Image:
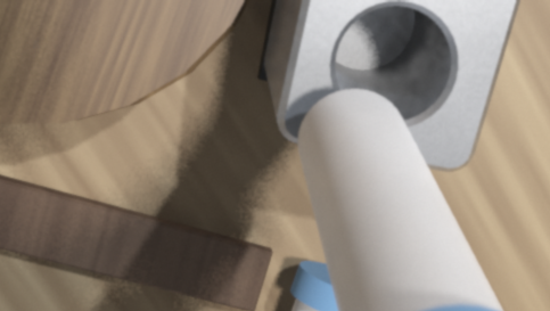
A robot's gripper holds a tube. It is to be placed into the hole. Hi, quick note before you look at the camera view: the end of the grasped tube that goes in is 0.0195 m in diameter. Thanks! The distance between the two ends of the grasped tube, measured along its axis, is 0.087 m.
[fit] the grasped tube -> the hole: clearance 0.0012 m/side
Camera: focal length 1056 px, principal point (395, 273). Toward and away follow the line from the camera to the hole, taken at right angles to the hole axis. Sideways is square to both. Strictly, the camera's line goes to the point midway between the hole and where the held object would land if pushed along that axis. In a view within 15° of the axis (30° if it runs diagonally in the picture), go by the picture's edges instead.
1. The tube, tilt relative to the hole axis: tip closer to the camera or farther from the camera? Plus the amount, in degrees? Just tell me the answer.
closer, 2 deg
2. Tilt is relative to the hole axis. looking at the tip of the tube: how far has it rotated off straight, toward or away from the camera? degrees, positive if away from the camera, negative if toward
-2°
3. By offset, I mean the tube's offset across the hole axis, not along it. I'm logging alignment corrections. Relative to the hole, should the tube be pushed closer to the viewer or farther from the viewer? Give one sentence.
It should be pushed closer to the viewer.
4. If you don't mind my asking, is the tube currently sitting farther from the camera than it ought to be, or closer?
farther
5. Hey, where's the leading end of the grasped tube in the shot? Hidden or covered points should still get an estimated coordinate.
(351, 139)
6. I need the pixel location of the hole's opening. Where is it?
(394, 66)
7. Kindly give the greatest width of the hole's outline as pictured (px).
119 px
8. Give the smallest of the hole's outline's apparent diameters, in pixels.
113 px
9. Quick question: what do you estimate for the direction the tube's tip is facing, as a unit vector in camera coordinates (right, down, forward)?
[-0.17, -0.46, 0.87]
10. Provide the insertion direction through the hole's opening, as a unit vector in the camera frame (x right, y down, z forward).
[-0.17, -0.43, 0.89]
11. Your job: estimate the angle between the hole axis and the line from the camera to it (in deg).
18 deg
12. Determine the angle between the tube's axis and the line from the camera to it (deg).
22 deg
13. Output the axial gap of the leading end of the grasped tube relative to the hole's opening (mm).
10.4 mm
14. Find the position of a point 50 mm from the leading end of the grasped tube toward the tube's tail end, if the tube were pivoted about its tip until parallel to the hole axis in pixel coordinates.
(399, 257)
